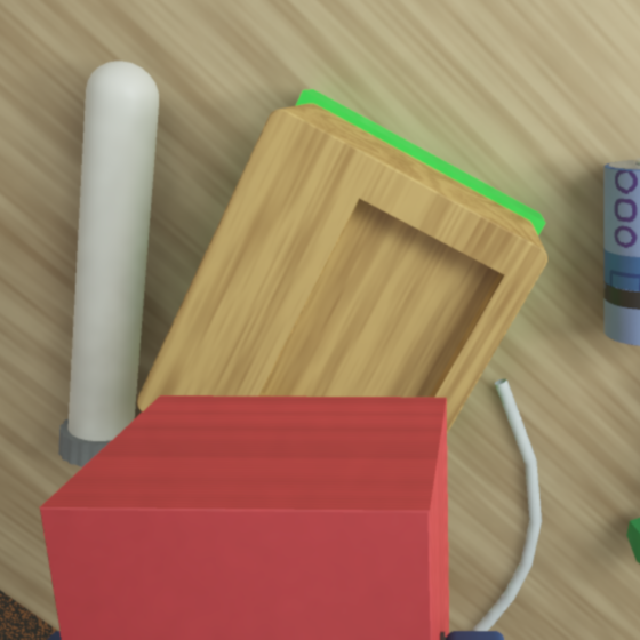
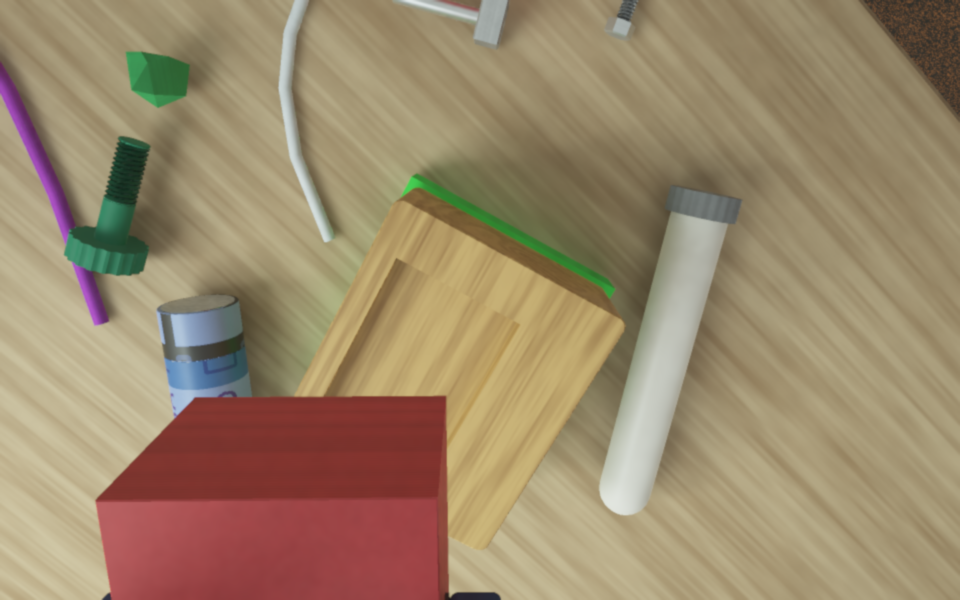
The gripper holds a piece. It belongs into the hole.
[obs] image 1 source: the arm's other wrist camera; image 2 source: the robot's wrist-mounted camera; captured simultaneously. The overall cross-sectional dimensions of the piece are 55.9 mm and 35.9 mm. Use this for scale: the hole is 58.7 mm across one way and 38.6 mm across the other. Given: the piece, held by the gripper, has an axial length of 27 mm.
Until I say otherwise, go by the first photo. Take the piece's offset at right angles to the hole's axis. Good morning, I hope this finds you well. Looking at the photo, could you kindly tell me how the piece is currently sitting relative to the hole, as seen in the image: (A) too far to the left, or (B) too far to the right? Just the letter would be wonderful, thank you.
B
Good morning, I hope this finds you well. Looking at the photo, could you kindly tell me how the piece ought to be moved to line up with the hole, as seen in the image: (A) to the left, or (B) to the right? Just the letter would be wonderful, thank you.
A
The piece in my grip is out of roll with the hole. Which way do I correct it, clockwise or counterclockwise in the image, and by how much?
Clockwise, by 28.8°.
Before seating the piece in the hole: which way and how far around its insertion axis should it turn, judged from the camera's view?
clockwise 28.8°
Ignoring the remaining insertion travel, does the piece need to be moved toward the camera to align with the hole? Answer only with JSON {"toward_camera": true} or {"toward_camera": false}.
{"toward_camera": true}
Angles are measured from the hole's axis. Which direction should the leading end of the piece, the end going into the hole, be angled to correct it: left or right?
left
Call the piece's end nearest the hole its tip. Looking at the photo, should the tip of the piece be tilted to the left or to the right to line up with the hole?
To the left.
